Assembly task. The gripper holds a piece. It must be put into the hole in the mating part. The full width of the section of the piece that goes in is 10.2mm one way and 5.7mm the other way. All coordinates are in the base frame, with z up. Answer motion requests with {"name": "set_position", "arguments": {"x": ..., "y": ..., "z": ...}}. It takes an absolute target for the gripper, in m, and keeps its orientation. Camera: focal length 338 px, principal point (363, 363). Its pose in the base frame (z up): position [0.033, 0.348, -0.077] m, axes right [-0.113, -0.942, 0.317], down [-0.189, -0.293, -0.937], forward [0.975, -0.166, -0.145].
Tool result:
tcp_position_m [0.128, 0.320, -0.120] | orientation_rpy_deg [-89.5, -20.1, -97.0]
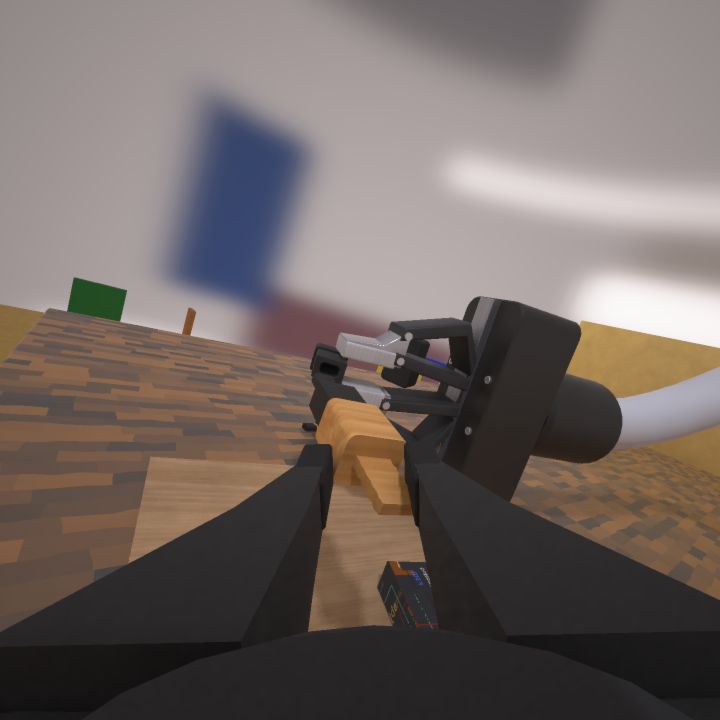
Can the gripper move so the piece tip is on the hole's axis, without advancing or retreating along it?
{"name": "set_position", "arguments": {"x": 0.128, "y": 0.316, "z": -0.120}}

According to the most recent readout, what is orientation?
[-89.5, -20.1, -97.0]
